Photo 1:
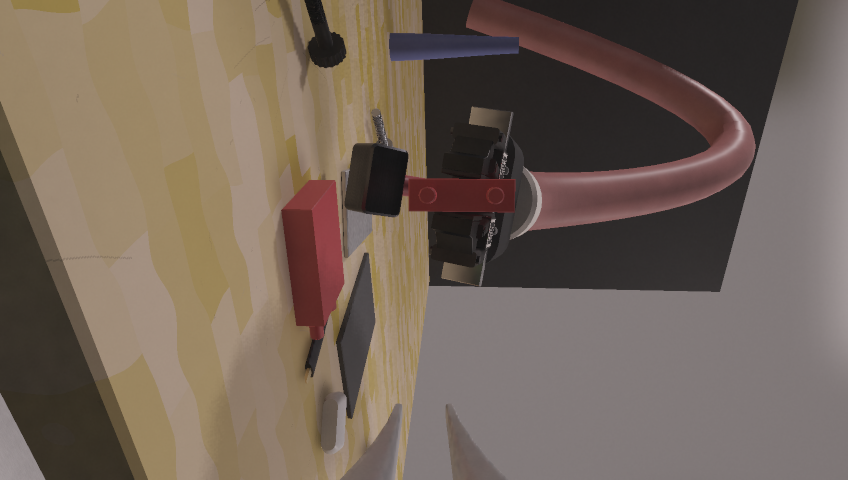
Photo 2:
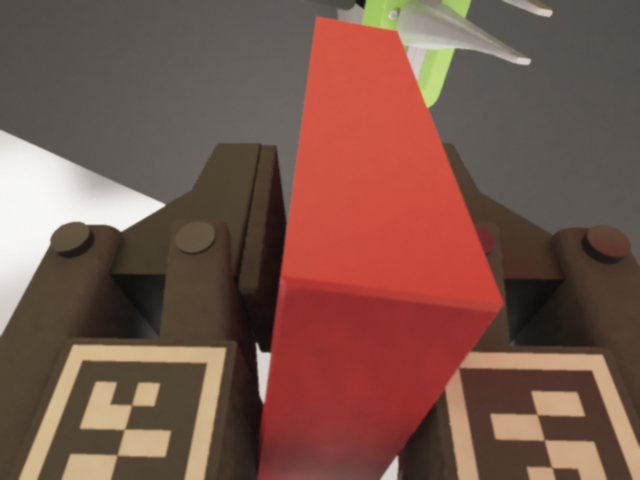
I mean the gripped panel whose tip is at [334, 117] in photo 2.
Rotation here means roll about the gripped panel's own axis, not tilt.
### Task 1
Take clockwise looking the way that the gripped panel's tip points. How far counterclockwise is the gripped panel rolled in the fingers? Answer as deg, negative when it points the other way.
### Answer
-10
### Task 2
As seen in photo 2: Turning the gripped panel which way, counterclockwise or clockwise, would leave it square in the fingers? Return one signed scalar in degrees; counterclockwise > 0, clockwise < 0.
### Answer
10
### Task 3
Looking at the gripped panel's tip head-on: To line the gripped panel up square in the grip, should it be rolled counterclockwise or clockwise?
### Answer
Clockwise
